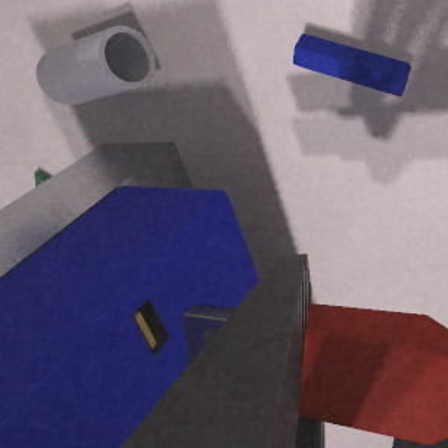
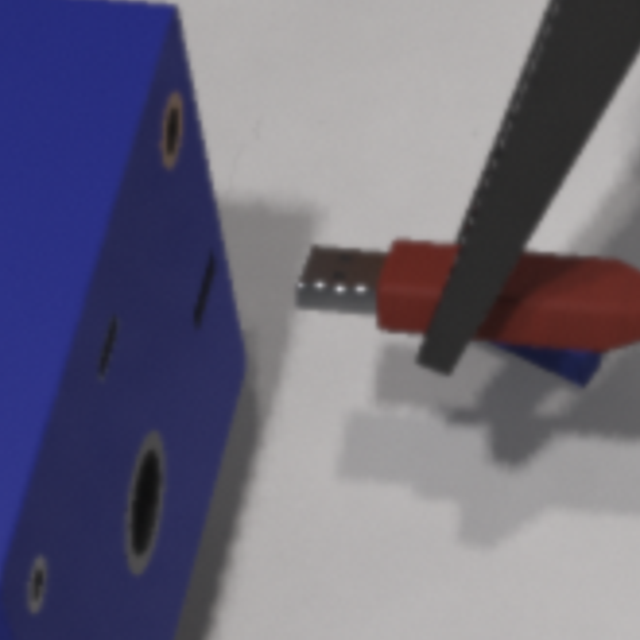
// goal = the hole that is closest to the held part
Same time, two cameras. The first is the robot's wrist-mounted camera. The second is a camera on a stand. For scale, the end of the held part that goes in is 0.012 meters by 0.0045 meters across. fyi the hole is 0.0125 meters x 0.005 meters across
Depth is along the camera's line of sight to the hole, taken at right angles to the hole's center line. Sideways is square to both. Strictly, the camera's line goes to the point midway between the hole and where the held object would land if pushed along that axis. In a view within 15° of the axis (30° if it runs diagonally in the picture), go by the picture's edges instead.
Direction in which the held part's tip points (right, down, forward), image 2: [-1.00, -0.09, 0.04]
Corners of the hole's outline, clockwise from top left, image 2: [212, 247], [216, 267], [197, 335], [193, 315]
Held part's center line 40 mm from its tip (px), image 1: [392, 370]
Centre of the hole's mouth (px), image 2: [204, 291]
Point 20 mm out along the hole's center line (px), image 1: [226, 344]
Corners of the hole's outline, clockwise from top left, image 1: [149, 296], [170, 337], [154, 358], [132, 317]
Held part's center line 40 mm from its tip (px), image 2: [574, 302]
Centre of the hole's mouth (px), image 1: [152, 327]
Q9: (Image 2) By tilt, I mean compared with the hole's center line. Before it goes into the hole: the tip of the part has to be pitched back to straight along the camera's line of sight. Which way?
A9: Away from the lens
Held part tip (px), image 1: [193, 339]
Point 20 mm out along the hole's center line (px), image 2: [337, 305]
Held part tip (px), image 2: [304, 276]
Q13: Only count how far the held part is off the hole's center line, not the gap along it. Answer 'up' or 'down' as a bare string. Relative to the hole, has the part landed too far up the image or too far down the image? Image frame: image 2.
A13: up
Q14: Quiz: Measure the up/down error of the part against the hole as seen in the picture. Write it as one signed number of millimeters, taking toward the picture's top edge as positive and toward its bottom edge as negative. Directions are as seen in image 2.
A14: +3.7 mm
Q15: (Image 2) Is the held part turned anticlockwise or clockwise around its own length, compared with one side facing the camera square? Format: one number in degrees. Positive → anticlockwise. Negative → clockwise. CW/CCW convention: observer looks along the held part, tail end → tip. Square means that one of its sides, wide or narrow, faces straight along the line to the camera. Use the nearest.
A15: 30
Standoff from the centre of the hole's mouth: 14.5 mm
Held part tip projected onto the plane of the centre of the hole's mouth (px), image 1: [139, 327]
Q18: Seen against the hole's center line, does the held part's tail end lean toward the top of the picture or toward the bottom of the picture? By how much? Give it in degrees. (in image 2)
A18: Up, 1°
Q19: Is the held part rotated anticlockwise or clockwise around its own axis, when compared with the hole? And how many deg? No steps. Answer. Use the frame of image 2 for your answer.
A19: Clockwise, 24°
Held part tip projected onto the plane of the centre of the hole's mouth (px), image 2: [207, 266]
